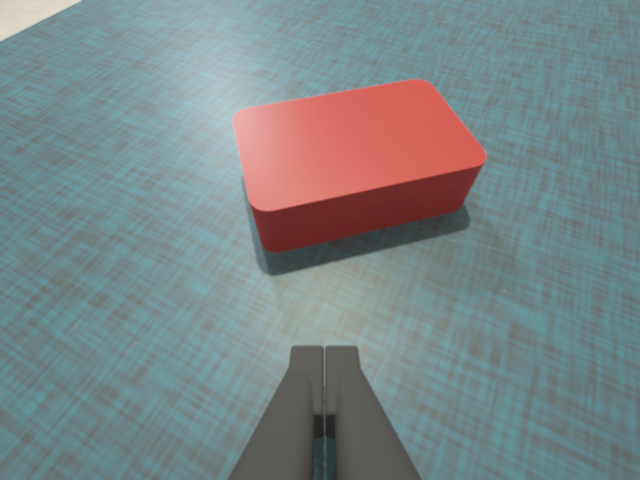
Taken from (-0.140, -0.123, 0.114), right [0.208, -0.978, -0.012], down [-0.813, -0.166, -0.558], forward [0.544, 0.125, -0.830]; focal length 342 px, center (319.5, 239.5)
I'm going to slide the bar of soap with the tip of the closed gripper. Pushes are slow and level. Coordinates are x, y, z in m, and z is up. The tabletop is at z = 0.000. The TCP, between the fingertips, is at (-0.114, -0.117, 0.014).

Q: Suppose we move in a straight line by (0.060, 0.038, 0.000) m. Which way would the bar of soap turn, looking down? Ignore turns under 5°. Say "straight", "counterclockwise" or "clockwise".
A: clockwise
